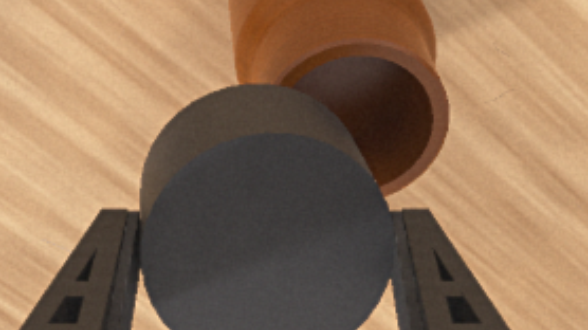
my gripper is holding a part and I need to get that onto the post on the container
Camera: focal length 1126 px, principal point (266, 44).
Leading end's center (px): (252, 190)
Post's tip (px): (355, 126)
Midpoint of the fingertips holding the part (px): (265, 234)
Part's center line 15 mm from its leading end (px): (262, 226)
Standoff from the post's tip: 13.6 mm
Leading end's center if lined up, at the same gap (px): (366, 166)
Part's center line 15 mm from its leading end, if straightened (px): (258, 242)
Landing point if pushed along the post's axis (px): (248, 149)
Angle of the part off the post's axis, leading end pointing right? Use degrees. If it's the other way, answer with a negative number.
-4
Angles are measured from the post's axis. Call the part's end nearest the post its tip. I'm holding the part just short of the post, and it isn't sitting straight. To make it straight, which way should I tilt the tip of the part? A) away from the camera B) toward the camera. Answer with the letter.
B
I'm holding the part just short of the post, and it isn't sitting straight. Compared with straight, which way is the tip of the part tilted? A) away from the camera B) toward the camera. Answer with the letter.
A
